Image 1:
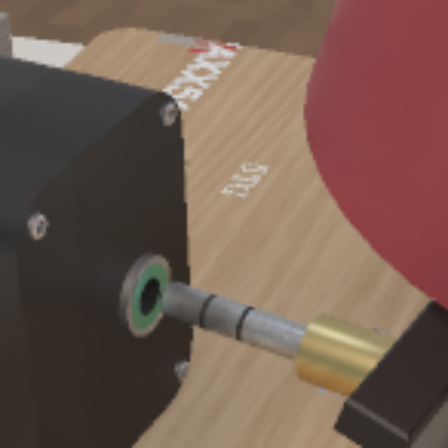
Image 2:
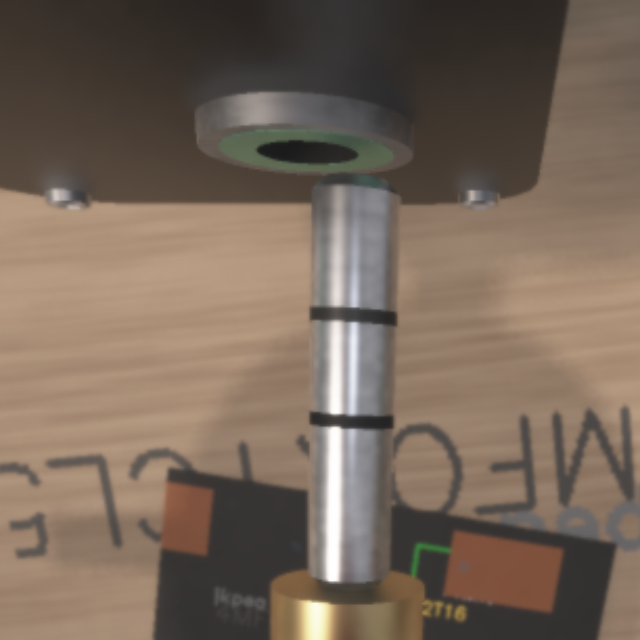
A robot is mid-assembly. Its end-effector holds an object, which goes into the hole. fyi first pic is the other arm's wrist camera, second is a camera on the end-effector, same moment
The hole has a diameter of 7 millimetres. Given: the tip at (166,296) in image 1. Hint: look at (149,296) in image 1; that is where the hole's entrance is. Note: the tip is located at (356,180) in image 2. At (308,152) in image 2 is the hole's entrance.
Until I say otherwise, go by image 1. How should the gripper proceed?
Swing the object's back end 2° up in the image and 3° farther from the camera, pivoting on its tip. Shift the object 0.1 cm down in the image and 0.3 cm closer to the camera. Then push it straight in.
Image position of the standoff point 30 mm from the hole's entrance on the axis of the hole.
(303,341)
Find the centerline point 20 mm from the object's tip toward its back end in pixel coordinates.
(263,330)
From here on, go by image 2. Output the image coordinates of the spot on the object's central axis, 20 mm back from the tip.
(351,458)
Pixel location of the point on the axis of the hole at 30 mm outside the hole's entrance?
(328,571)
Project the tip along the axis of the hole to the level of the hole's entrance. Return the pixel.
(355,157)
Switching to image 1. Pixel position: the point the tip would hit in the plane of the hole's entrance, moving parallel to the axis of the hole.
(158,294)
